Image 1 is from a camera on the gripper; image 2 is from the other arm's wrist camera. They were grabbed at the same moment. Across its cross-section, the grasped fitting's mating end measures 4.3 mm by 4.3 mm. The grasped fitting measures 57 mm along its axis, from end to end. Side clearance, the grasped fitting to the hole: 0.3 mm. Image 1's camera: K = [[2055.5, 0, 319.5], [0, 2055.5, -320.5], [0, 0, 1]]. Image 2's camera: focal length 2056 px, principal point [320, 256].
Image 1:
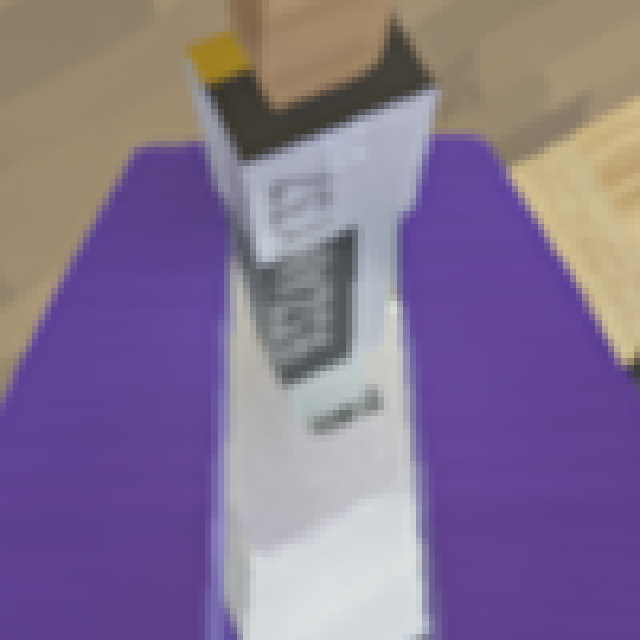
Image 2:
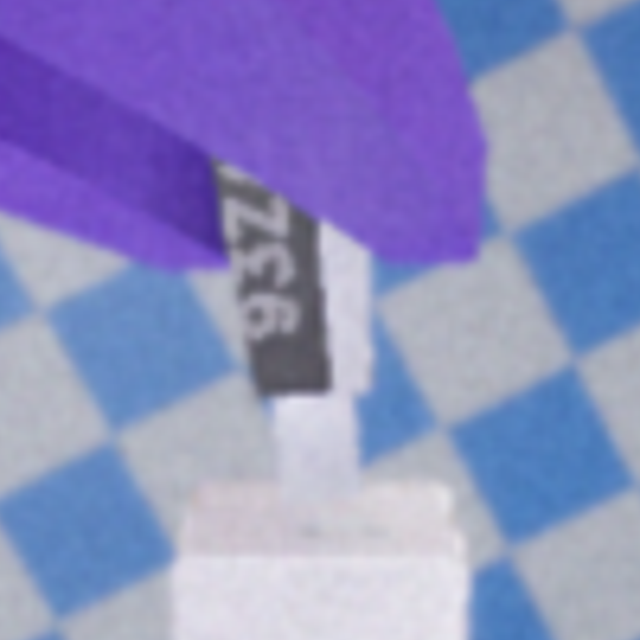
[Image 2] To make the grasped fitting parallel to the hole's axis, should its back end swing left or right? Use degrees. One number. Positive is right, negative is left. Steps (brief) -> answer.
Tip at [323, 493]
10 mm back along its center line: [306, 317]
If it were straight, that would be at [323, 316]
The difference has a component of 16.7 px left
At about 18.01 px/mm, that's 16.7 / 18.01 = 0.9 mm
Its back end leans asin(0.9 / 10) = 5° that way, so its tip points right
So: 5

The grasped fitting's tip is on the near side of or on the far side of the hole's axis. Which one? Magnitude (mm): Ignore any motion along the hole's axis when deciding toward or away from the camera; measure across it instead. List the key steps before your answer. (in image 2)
Image 2: tip at [323, 493], hole at [344, 524]
Image 1: tip at [317, 381], hole at [332, 389]
Let g be the gap along the axis, d the offset away from image 2's camera, and s the offset to the right in image 2
s ≈ -1.2 mm
In image 2 it looks 1.7 mm out along the axis: 0.97 g + 0.24 d = 1.7
In image 1 it looks 0.3 mm out along the axis: 0.48 g + 0.72 d + 0.5 s = 0.3
Solving: g = 1.7 mm, d = 0.1 mm
So: far side, 0.1 mm
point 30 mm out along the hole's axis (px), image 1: [376, 97]
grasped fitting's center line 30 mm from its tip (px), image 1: [310, 105]
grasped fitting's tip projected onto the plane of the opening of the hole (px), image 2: [323, 524]
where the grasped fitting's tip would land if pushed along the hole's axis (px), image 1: [315, 396]
